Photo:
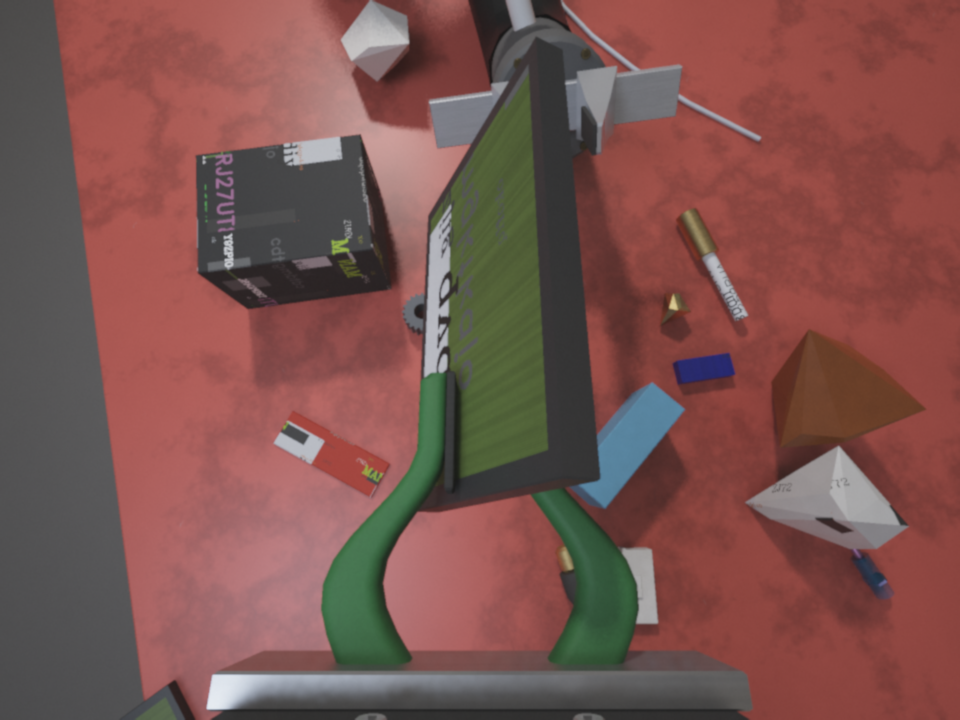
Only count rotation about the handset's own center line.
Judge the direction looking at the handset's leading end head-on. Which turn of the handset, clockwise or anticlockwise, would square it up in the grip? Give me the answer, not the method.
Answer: Clockwise
